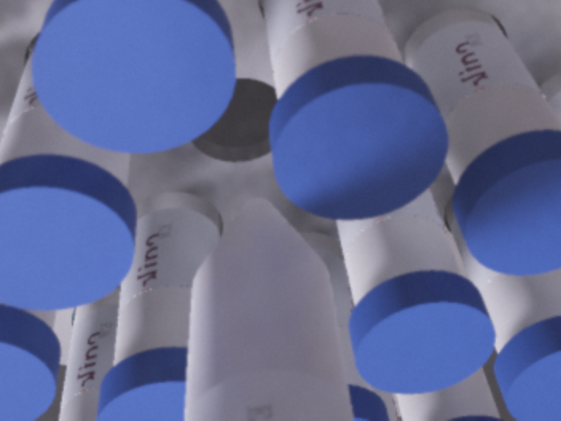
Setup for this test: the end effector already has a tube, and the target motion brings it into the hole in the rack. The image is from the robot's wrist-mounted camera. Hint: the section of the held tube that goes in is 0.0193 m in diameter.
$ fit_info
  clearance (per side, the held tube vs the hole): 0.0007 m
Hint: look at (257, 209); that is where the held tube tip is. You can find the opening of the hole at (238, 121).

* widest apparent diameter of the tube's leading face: 30 px
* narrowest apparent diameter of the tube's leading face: 24 px
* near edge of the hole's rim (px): (234, 78)
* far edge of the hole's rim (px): (242, 161)
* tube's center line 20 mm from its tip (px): (262, 304)
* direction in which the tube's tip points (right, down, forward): [-0.09, -0.44, 0.89]
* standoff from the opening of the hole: 29 mm
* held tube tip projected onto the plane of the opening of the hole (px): (246, 99)
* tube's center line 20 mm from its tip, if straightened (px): (268, 314)

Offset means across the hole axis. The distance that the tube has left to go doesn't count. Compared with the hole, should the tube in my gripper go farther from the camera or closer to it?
It should go farther from the camera.

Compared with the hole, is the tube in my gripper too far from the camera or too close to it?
It's too close to the camera.

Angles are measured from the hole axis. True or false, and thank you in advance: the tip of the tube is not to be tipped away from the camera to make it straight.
True

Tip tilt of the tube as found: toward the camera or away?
As found, the tip is tilted 6° away from the camera.
